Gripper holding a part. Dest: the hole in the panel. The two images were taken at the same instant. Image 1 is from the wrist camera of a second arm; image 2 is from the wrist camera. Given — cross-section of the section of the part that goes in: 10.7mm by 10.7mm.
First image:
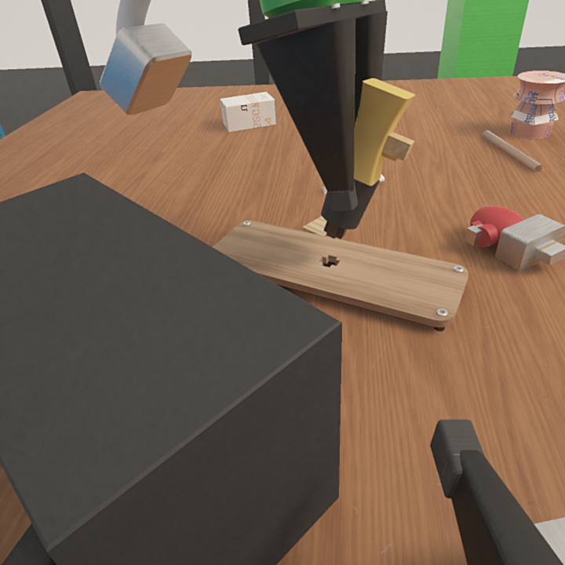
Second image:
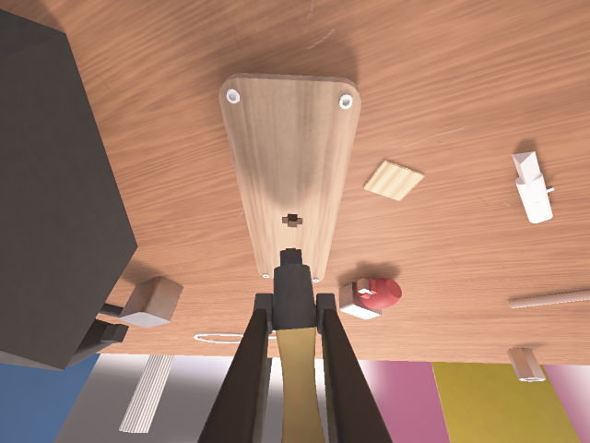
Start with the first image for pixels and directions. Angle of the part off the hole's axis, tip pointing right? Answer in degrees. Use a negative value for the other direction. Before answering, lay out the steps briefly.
Tip at [333, 233]
50 mm back along its center line: [367, 144]
If it were straight, that would be at [334, 141]
The difference has a component of 34.1 px right
At about 2.15 px/mm, that's 34.1 / 2.15 = 15.9 mm
Its rear end leans asin(15.9 / 50) = 19° that way, so its tip points left
Final answer: -19
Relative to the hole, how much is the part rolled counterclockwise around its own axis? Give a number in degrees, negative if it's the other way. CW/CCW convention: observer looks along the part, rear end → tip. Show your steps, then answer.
Across its tip, its midline runs from [325, 229] to [342, 237]
Matched to the hole, that would run from [325, 229] to [342, 237]
So it's rolled about 0°
Final answer: 0
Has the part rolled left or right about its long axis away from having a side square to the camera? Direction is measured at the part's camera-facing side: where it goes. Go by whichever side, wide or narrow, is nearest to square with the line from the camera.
left
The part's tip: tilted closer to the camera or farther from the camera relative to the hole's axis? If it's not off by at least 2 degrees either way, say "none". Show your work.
If it were straight, the part would be seen about 59° from end-on
It's seen about 62° from end-on
Its rear end leans 62 - 59 = 3° farther from the camera, so its tip points closer to the camera
Final answer: closer
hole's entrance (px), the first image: [329, 261]
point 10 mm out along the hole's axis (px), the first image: [329, 245]
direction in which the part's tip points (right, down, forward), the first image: [-0.26, 0.77, 0.58]
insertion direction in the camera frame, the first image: [0.06, 0.80, 0.60]
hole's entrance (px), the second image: [292, 220]
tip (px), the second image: [290, 251]
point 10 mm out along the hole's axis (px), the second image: [290, 235]
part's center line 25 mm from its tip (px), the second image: [294, 303]
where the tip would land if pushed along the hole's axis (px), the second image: [293, 223]
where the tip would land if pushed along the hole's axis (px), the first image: [333, 261]
